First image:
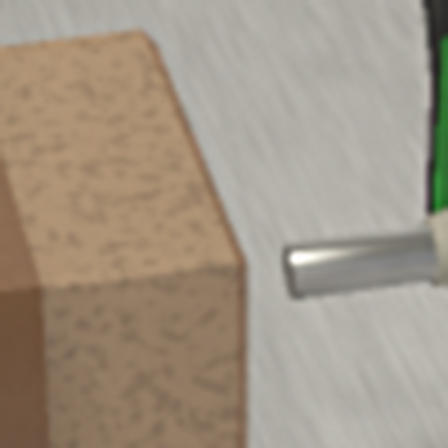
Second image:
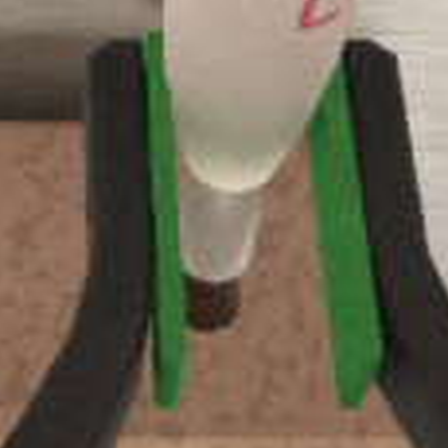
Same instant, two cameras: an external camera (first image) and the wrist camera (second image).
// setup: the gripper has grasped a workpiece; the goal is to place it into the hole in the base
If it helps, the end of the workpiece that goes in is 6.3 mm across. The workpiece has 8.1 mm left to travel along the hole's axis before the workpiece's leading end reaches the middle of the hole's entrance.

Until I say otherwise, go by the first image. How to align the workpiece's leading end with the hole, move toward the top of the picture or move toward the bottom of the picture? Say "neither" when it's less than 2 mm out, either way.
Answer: neither
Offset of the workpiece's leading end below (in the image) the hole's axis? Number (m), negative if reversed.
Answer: 0.000
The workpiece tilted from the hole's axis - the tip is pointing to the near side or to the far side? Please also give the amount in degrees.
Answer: 0°
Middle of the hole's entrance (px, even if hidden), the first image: (213, 282)
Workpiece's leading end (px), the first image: (288, 271)
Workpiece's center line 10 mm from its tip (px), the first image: (380, 259)
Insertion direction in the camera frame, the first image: [-0.99, 0.13, -0.09]
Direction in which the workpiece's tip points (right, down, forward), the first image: [-0.99, 0.14, -0.09]
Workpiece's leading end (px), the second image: (212, 250)
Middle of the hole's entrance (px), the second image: (203, 296)
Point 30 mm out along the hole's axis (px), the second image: (239, 101)
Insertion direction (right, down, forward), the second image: [0.00, 0.60, 0.80]
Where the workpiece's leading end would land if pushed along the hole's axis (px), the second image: (203, 296)
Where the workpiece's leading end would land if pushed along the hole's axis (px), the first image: (213, 281)
